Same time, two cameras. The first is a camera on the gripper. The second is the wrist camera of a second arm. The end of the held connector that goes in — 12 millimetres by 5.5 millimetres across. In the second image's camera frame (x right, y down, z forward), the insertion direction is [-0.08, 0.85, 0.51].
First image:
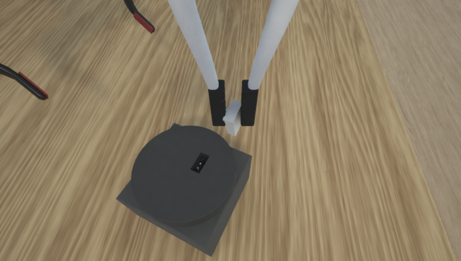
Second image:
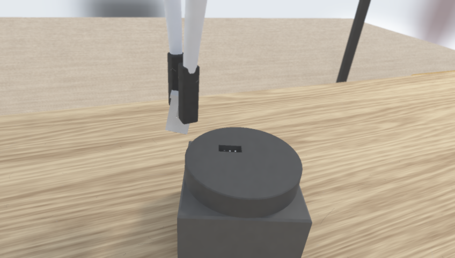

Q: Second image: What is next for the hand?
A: Tilt the held connector's back end 10.9 degrees to the left, pivoting on its tip. Shift the held connector 29.4 mm to the right and 9.7 mm toward the viewer. Then slide it straight in.

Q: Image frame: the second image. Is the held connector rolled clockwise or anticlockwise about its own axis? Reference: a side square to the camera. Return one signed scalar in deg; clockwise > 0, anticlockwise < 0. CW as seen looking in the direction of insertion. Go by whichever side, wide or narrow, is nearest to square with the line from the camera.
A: -0.5

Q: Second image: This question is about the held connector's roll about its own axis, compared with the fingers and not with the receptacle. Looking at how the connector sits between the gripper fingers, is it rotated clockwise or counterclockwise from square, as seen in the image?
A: Clockwise

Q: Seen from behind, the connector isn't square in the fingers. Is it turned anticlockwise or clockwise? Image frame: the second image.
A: clockwise
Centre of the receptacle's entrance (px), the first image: [200, 162]
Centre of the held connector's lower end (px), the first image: [235, 126]
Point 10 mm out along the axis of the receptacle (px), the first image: [197, 154]
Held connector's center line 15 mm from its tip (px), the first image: [233, 116]
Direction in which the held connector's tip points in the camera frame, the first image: [0.08, 0.41, 0.91]
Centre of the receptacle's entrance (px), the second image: [230, 148]
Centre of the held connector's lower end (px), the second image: [176, 130]
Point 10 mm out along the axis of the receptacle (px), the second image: [231, 132]
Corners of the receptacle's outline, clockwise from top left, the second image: [218, 144], [241, 146], [242, 152], [218, 151]
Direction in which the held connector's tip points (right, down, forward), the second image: [-0.27, 0.83, 0.48]
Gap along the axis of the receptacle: 4.3 mm
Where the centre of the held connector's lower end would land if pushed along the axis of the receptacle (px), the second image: [176, 136]
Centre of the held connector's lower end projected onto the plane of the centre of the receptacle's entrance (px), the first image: [235, 130]
